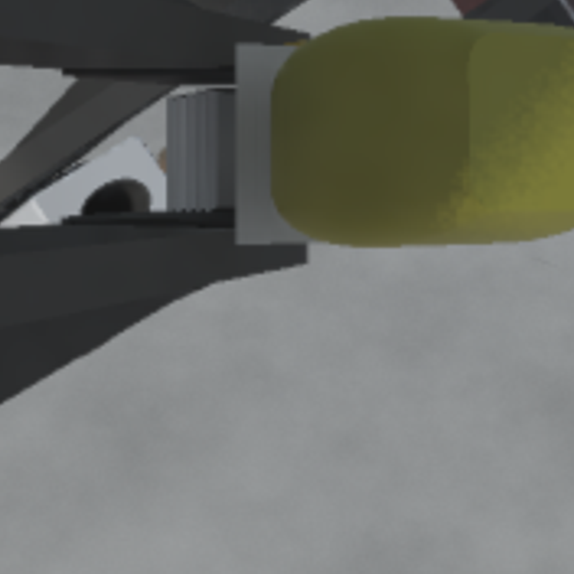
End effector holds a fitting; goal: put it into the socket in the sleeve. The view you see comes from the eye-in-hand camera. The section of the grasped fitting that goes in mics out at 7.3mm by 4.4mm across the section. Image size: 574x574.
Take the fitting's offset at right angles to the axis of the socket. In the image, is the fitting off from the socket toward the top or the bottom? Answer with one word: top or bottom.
top
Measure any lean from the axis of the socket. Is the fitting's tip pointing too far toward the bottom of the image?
No
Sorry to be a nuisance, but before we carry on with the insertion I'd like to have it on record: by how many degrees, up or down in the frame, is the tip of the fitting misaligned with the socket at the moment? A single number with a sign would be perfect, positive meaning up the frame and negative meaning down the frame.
+12.4°
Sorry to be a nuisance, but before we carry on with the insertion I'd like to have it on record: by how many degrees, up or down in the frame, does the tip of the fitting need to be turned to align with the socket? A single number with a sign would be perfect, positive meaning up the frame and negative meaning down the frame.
-12.4°
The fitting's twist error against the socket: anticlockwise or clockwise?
The twist error is clockwise.
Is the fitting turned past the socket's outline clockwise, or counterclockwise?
clockwise
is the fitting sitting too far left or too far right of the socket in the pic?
too far right
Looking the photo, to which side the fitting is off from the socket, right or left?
Right
